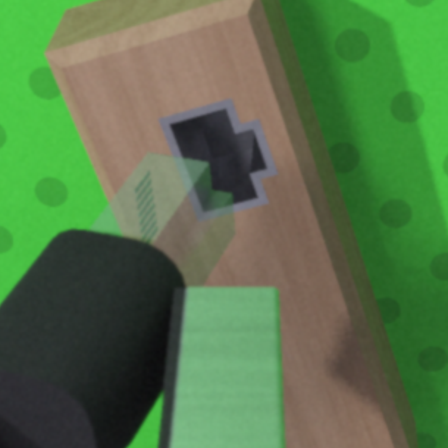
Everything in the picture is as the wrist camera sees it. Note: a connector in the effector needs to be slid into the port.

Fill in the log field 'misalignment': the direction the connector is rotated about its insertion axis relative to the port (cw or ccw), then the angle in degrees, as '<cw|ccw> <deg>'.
cw 17
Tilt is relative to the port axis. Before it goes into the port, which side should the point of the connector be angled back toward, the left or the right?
It should be angled back toward the left.
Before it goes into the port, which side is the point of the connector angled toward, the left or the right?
It's angled toward the right.
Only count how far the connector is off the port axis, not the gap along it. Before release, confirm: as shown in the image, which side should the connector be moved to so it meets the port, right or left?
Right
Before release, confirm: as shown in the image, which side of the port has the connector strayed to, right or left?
Left
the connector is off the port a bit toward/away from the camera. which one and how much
toward, 4.3 mm
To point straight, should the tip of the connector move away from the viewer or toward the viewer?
away
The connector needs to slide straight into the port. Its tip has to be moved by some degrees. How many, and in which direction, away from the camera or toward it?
13 degrees, away from the camera.
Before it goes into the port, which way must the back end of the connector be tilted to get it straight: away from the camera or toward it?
The back end must be tilted 13° toward the camera.
